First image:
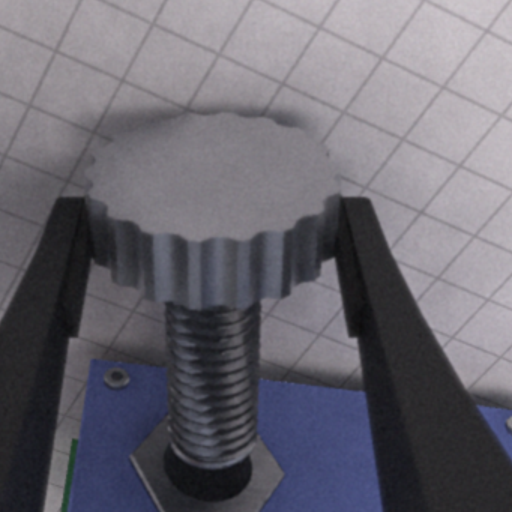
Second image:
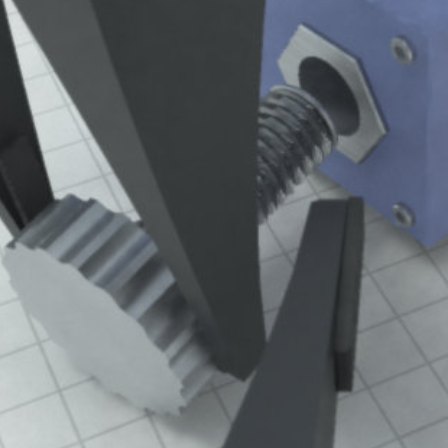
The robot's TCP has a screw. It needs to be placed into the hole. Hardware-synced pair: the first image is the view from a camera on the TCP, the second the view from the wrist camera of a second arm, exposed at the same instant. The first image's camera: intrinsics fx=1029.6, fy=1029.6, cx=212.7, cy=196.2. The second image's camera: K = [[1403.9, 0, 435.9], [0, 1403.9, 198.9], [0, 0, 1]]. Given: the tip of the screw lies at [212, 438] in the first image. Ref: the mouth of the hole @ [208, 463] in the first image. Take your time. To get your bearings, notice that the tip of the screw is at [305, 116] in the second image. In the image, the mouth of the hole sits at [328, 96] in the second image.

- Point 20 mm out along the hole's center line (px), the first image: [226, 389]
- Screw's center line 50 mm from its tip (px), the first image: [212, 198]
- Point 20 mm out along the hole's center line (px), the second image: [243, 151]
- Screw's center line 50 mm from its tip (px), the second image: [113, 311]
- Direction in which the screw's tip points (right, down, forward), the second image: [0.57, -0.65, 0.50]
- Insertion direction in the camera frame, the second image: [0.69, -0.51, 0.52]
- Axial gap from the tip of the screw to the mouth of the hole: 5.8 mm
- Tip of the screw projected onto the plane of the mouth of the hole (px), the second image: [329, 101]
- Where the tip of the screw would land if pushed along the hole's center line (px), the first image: [207, 458]
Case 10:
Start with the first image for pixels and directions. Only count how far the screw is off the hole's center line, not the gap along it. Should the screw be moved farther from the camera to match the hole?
No
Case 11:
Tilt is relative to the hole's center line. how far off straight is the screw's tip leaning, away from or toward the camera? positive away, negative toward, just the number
-5°
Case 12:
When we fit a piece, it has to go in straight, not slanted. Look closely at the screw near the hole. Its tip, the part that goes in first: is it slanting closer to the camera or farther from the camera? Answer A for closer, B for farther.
A
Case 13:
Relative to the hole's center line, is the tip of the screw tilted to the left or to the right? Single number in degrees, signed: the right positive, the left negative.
10
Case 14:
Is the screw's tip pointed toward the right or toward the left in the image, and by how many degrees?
Toward the right, 10°
